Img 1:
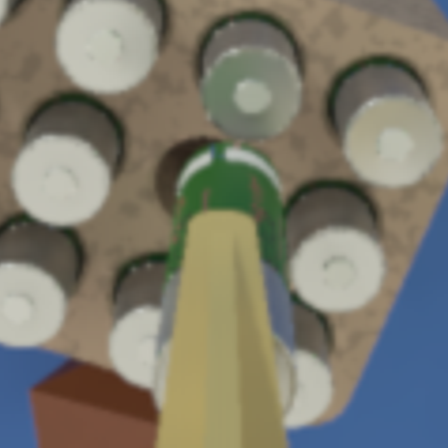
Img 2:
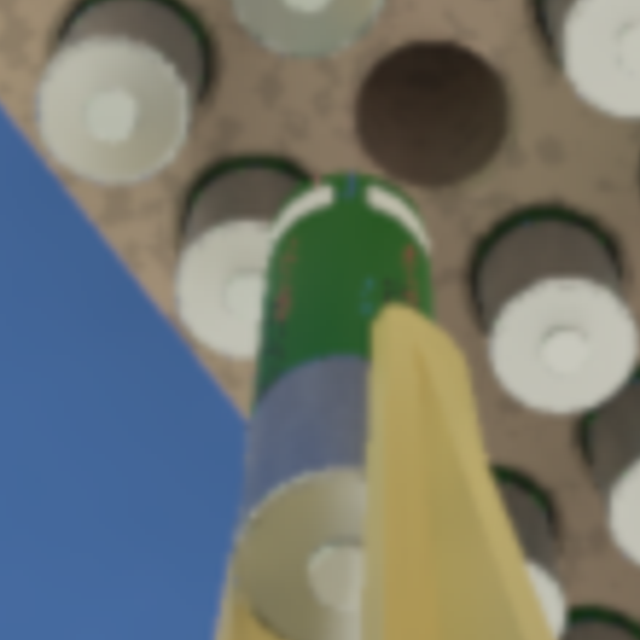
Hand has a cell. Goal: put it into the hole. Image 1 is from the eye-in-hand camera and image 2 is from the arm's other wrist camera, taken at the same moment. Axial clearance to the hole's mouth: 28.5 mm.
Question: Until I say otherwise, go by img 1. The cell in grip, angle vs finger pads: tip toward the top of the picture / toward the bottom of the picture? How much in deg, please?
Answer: Down, 1°

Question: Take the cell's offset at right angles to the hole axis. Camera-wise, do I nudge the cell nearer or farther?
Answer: farther

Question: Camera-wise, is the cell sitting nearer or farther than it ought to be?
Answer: nearer

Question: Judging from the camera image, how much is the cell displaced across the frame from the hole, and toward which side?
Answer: 5.1 mm toward the right

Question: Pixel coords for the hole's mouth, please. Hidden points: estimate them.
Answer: [203, 185]

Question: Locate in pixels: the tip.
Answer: [229, 188]

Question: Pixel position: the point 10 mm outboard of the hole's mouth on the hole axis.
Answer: [202, 204]

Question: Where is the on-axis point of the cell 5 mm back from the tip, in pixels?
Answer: [229, 199]

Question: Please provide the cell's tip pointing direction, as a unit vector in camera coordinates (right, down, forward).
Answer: [0.02, -0.30, 0.95]

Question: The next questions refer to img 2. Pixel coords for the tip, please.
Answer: [348, 243]

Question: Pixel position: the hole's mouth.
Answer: [432, 118]

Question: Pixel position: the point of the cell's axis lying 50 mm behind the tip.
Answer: [347, 471]

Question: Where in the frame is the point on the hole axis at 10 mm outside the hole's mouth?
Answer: [435, 143]

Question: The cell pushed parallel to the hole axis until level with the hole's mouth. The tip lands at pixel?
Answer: [348, 161]

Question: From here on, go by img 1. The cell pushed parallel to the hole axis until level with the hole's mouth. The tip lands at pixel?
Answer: [228, 134]
